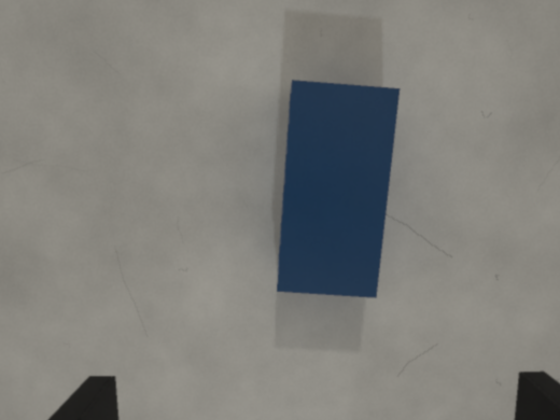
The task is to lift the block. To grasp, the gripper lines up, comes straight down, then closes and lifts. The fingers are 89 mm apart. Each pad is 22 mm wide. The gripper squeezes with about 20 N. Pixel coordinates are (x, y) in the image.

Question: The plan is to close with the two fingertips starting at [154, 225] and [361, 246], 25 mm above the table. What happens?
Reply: A finger hits the block on the way in.
